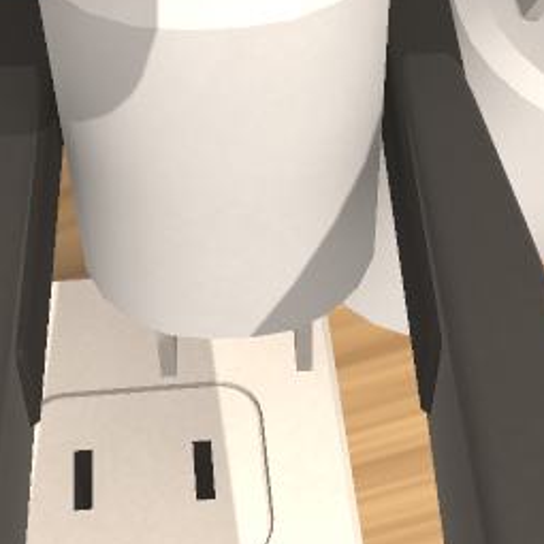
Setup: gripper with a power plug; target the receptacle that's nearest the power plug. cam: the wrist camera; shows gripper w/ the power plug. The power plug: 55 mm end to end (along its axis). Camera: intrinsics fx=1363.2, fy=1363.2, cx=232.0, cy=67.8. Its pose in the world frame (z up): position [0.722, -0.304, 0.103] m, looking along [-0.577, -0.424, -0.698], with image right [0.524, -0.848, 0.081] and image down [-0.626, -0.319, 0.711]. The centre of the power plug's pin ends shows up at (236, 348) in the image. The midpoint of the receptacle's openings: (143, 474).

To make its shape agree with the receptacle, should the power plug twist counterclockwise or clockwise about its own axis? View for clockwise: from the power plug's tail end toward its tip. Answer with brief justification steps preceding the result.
Across its tip, its midline runs from (162, 351) to (310, 344)
Matched to the receptacle, that would run from (162, 354) to (309, 341)
So it's rolled about 3° clockwise
Answer: Counterclockwise

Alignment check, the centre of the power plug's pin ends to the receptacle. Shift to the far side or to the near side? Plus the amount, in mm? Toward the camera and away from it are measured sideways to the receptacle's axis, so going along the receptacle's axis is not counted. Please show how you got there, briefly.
Tip at (236, 348), receptacle at (143, 474)
Gap along the axis ≈ 20.4 mm
Pushed straight in, it lands at (238, 454)
Its miss has a component of 12.5 px to the far side
Scale that way ≈ 8.65 px/mm
Offset = 12.5 / 8.65 = 1.4 mm
Answer: 1.4 mm to the near side

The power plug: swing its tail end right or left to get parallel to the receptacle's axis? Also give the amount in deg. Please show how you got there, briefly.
Tip at (236, 348)
30 mm back along its center line: (223, 132)
If it were straight, that would be at (231, 140)
The difference has a component of 7.1 px left
At about 12.44 px/mm, that's 7.1 / 12.44 = 0.6 mm
Its tail end leans asin(0.6 / 30) = 1° that way, so its tip points right
Answer: 1° right

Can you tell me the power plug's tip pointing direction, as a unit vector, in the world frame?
[-0.83, -0.55, 0.03]

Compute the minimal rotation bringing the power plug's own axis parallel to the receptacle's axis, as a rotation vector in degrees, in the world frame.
[1, -2, -1]

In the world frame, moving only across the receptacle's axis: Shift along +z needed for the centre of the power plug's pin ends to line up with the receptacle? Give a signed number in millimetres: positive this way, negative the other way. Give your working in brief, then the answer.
Move right ≈ -10.1 mm, along [0.54, -0.84, 0.00]
Move to the far side ≈ -1.4 mm, along [0.00, 0.00, -1.00]
z: -10.1 × 0.0 + -1.4 × -1.0 = 1.4 mm
Answer: 1.4

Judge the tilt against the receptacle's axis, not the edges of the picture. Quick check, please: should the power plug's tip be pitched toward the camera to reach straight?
No

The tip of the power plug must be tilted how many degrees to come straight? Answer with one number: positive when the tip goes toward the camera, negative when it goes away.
-2°
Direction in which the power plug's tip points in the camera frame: [0.03, 0.72, 0.69]
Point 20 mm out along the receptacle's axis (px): (131, 372)
